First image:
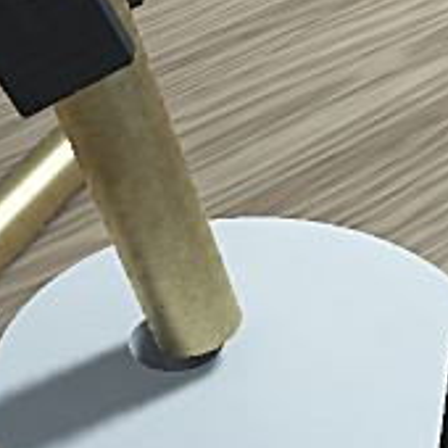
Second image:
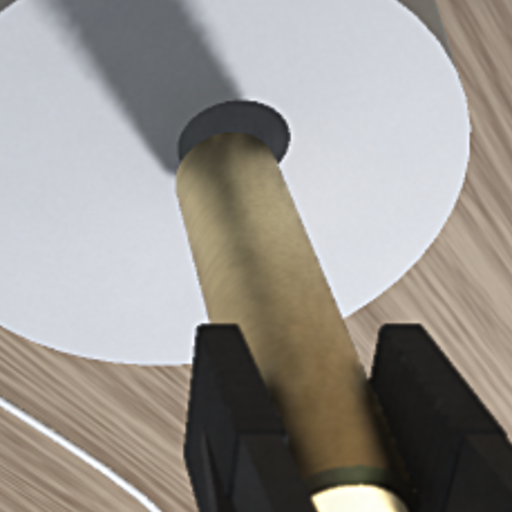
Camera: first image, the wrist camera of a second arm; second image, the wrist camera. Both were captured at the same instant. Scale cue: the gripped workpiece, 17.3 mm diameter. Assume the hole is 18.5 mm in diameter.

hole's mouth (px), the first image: [176, 339]
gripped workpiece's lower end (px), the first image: [201, 333]
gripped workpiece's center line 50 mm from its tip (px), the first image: [107, 99]
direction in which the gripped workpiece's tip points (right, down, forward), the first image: [0.32, 0.72, 0.62]
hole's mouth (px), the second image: [233, 144]
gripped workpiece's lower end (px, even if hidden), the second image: [224, 175]
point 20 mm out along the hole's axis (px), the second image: [243, 231]
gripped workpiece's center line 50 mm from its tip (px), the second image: [285, 354]
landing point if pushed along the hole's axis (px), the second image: [223, 166]
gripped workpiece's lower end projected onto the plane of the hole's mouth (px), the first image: [202, 341]
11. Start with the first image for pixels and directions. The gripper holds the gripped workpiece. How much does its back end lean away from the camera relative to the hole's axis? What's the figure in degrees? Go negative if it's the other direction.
4
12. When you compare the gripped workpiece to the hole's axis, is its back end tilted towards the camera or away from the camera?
away
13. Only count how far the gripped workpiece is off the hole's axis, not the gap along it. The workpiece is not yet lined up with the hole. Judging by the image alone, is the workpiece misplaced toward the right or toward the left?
Toward the right
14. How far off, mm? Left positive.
-4.8 mm
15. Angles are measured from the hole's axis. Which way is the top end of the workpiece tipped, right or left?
It's tipped left.
